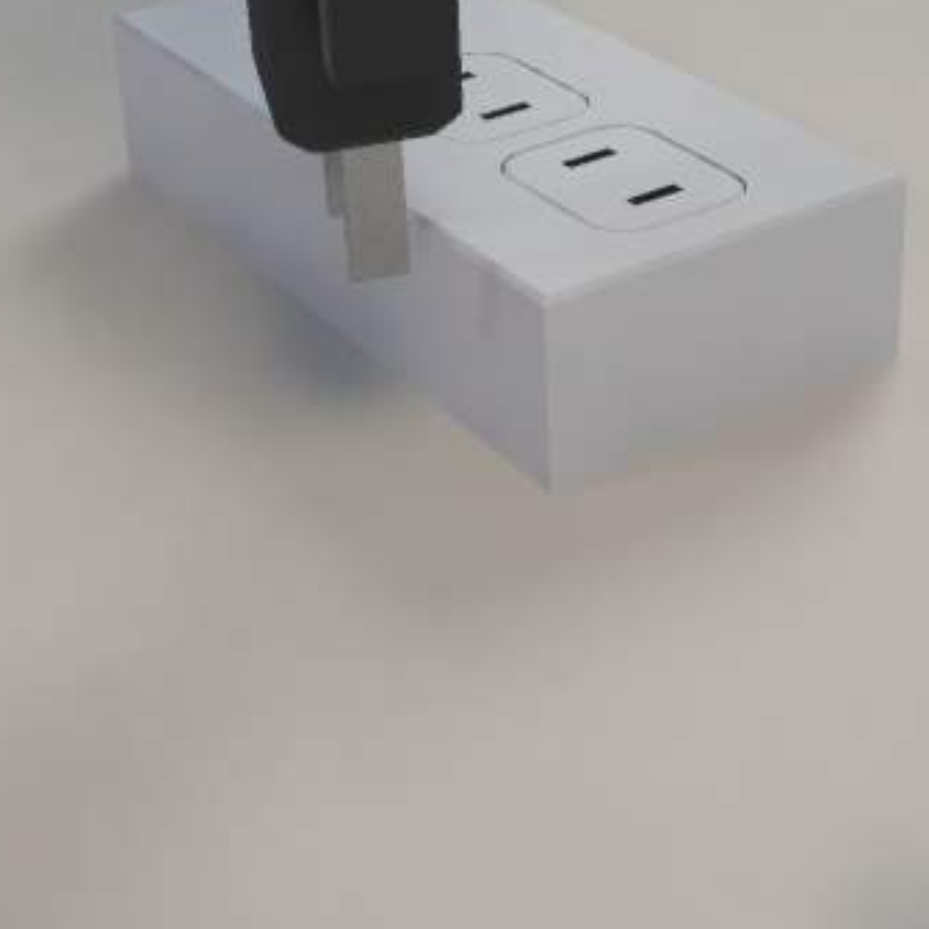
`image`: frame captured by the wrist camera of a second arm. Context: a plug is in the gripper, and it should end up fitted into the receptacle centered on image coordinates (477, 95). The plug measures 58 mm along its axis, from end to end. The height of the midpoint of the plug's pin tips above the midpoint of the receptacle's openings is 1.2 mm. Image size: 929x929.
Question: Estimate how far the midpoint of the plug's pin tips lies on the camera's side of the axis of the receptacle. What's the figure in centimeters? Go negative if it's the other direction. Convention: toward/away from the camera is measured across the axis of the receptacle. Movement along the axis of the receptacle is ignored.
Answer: 4.23
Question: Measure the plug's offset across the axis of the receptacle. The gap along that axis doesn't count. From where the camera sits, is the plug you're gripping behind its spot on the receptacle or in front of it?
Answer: In front
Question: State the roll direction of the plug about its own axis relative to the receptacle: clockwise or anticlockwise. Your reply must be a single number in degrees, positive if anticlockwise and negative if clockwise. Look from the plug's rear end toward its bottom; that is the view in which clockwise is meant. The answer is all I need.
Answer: -20
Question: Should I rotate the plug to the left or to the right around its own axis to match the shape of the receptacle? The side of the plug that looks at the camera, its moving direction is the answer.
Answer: right
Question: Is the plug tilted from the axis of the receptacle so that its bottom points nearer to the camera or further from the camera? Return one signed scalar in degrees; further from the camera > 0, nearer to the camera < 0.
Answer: 9
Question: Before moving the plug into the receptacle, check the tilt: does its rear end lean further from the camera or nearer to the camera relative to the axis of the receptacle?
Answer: nearer
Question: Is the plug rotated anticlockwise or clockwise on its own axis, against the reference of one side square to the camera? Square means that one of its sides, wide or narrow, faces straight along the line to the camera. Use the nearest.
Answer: anticlockwise
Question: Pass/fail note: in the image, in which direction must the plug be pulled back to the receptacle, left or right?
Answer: Right
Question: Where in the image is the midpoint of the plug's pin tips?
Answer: (368, 243)
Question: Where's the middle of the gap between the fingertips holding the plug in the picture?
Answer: (360, 10)
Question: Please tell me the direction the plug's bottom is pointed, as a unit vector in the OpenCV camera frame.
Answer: [0.04, 0.81, 0.59]
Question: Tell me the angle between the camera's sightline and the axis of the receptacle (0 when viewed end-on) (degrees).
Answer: 67 deg
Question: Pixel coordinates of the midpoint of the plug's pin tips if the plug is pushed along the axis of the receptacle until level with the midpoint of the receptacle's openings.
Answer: (369, 253)
